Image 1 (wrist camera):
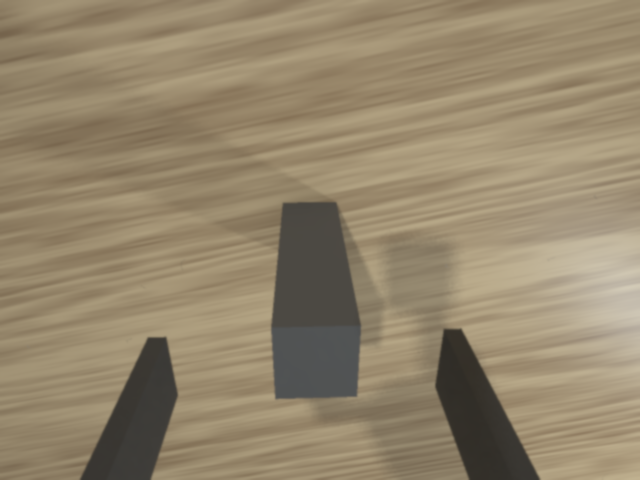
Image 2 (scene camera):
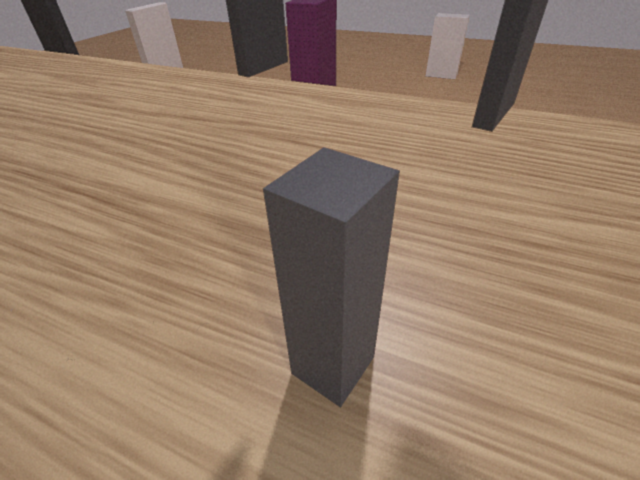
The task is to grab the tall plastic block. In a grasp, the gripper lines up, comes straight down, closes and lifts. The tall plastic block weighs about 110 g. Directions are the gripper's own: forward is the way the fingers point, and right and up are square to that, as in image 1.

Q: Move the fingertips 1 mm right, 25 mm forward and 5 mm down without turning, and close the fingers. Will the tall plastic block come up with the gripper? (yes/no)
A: yes

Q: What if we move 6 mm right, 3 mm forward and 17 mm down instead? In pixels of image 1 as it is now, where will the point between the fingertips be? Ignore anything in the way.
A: (326, 397)

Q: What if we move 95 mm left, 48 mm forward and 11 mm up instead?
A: (50, 258)
